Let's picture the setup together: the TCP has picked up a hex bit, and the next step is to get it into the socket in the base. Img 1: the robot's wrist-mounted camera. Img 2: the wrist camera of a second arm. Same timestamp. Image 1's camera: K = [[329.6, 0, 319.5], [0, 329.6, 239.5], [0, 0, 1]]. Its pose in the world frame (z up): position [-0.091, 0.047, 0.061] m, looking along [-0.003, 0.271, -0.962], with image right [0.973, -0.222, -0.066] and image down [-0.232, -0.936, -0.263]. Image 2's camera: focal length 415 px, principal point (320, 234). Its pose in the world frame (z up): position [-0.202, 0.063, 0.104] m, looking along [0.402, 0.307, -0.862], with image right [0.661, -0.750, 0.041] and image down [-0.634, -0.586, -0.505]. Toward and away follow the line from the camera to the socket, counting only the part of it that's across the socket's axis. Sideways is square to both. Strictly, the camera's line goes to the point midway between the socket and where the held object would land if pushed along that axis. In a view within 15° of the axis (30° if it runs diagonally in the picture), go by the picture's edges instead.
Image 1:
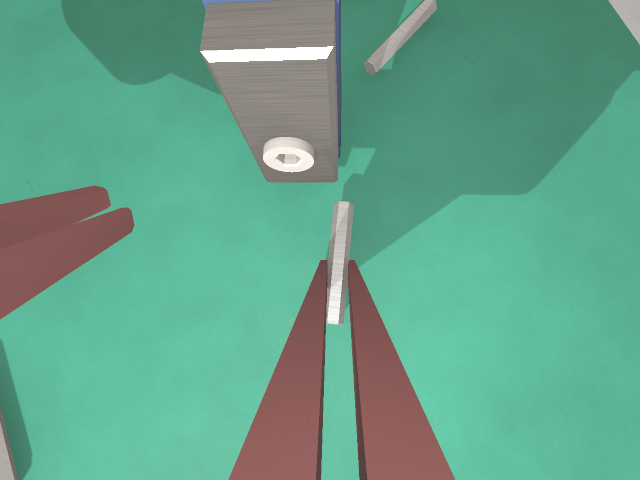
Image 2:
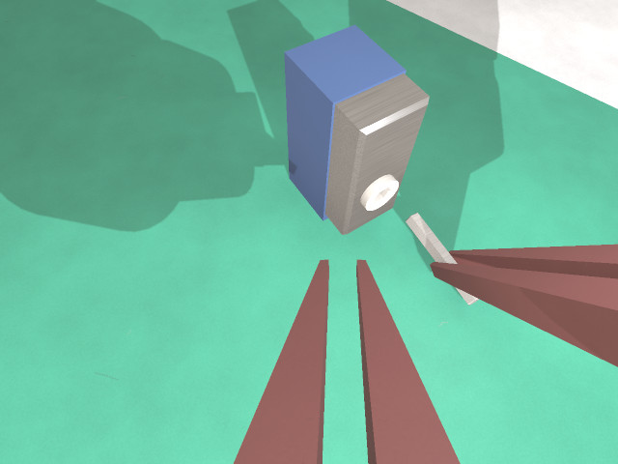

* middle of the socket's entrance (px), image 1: (288, 160)
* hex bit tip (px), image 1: (343, 203)
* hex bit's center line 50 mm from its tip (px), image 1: (333, 318)
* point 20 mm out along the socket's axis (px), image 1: (285, 211)
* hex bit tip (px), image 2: (411, 217)
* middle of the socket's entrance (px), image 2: (382, 196)
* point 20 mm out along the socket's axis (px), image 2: (410, 227)
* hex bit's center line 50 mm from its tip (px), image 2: (473, 297)
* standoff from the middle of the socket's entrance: 6 mm
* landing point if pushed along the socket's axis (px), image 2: (404, 209)
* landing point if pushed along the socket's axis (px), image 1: (344, 190)
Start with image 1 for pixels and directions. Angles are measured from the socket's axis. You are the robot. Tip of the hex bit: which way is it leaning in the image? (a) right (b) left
a
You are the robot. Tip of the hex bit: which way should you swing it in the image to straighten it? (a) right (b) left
b
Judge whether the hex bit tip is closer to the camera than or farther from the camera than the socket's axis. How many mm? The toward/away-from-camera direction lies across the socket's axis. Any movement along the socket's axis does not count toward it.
farther, 26 mm
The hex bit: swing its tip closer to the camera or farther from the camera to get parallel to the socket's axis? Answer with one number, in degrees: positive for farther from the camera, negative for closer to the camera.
2
